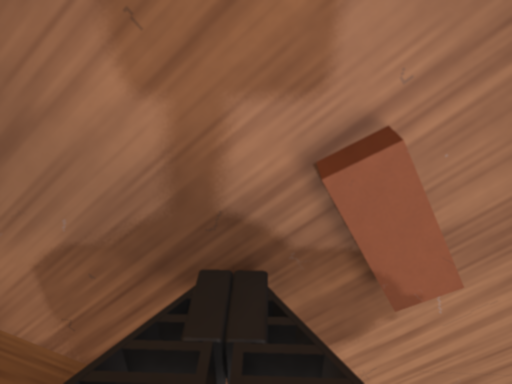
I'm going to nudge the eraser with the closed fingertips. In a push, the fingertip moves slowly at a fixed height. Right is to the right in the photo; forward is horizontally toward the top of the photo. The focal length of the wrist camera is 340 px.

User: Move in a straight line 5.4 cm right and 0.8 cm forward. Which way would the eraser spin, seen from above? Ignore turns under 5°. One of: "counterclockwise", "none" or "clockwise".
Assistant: counterclockwise
